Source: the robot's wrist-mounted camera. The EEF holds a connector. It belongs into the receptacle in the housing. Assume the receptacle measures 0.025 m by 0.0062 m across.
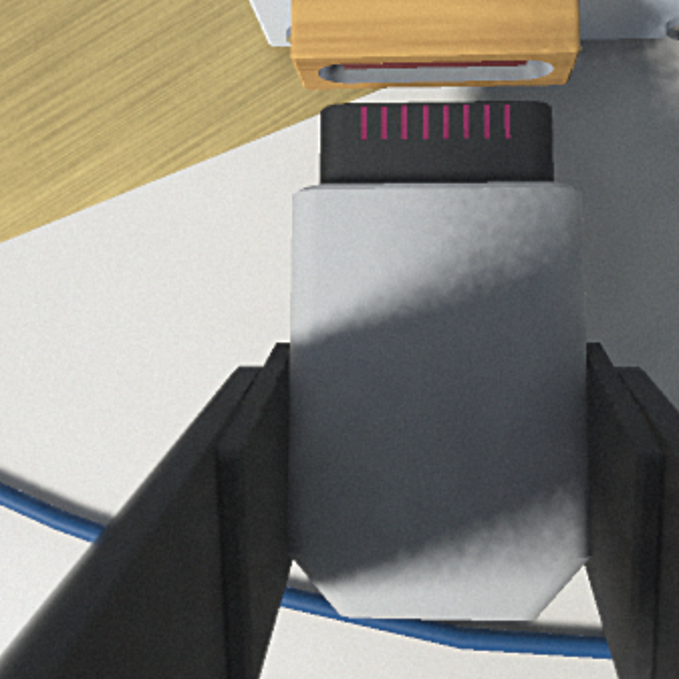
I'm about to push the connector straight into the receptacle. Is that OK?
Yes. It's lined up and straight, so guide it straight in.

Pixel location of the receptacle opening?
x=434, y=72

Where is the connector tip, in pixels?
x=435, y=109

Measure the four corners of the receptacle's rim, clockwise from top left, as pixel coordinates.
x=315, y=64, x=554, y=59, x=548, y=79, x=322, y=83

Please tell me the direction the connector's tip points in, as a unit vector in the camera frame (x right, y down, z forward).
[0.01, -0.99, 0.15]

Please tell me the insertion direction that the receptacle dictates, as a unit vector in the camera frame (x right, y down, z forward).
[0.00, -0.99, 0.15]

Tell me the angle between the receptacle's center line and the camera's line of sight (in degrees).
70.6°

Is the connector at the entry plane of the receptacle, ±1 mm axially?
No

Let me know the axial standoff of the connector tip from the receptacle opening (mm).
4 mm

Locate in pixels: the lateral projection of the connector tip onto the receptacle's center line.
x=434, y=109

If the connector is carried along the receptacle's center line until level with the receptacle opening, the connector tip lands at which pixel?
x=435, y=71
